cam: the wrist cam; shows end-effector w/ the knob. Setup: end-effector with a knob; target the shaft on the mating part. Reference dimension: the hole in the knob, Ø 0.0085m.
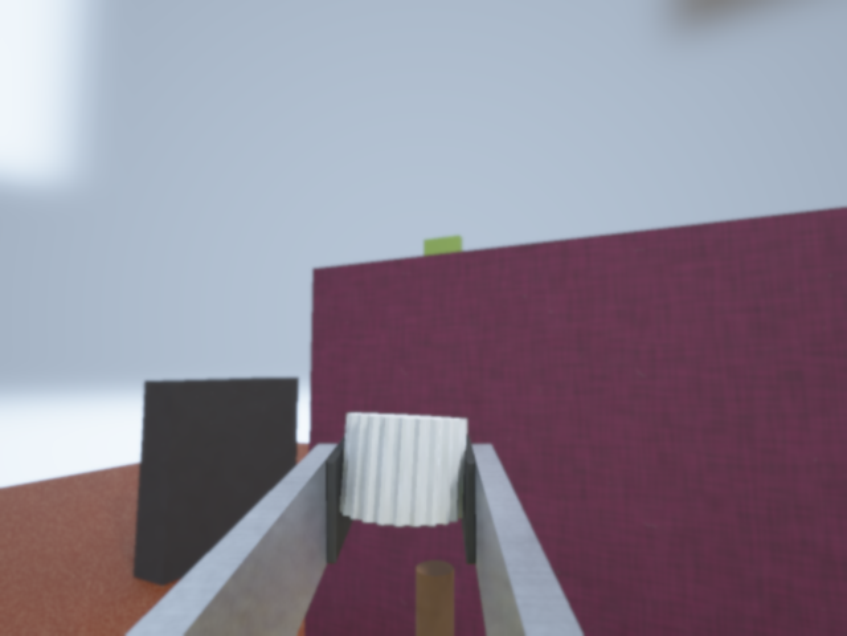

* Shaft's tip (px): (434, 568)
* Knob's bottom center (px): (401, 511)
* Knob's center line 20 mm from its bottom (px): (406, 423)
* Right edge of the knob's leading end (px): (458, 514)
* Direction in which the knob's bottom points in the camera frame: [-0.05, 0.98, -0.19]
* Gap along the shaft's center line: 10 mm
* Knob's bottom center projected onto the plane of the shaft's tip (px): (401, 556)
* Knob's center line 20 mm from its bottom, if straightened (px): (402, 423)
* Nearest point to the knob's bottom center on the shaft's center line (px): (434, 519)
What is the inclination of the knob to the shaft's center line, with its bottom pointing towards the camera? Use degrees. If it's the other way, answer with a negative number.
5
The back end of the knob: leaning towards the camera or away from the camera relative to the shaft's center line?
Away
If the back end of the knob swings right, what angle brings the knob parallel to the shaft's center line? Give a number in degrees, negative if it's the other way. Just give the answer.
-3
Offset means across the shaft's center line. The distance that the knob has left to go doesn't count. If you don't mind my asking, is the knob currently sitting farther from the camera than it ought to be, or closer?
farther
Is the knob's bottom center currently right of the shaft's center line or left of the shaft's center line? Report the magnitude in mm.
Left, 7 mm
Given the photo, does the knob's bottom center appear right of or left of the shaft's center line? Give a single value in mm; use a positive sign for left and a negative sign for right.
7
